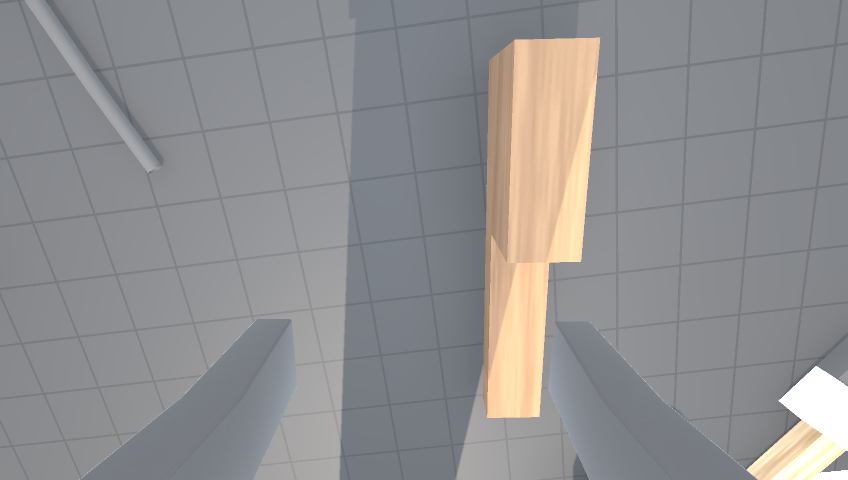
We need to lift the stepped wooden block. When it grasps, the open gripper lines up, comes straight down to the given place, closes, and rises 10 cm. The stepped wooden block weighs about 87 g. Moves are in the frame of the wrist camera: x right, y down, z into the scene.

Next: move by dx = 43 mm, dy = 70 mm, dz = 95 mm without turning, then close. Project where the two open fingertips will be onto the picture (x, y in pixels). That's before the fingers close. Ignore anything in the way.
[451, 452] and [584, 453]

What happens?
The fingers miss it, and close on air.

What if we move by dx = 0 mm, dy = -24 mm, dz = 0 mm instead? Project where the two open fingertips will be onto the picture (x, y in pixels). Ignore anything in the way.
[294, 252] and [551, 254]

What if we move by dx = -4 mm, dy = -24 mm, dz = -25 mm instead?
[232, 258] and [572, 261]

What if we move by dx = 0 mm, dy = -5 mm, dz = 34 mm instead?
[327, 308] and [519, 310]

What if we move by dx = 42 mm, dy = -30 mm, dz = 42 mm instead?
[457, 230] and [639, 231]

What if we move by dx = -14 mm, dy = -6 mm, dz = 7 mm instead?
[249, 322] and [489, 324]

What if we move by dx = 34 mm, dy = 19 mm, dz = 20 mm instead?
[433, 401] and [649, 402]

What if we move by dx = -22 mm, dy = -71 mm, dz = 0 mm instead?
[200, 56] and [457, 58]
